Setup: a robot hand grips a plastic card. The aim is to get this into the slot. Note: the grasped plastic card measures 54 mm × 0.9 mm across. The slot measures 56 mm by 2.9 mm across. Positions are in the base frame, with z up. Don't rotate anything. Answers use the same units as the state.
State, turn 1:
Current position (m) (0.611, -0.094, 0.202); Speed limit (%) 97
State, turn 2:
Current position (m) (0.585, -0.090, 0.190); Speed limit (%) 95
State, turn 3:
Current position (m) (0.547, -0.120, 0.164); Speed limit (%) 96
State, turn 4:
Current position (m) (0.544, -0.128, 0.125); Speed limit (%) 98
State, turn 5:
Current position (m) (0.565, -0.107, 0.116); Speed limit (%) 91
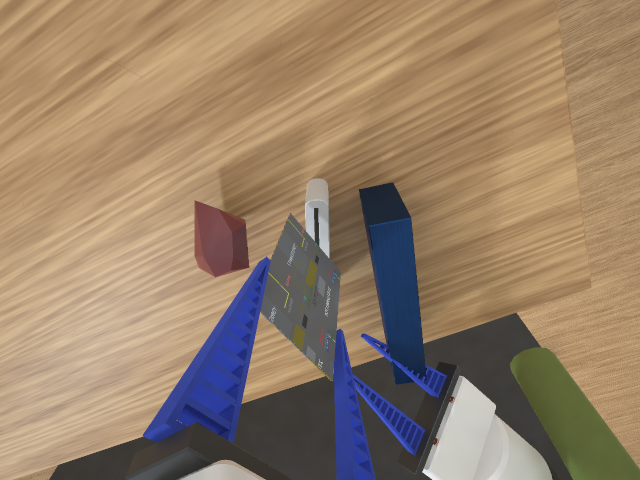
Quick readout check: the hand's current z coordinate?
0.116 m
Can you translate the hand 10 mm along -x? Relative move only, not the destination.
(-0.010, 0.000, 0.000)
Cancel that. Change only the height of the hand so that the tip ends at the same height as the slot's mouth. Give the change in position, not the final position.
(0.000, 0.000, -0.009)
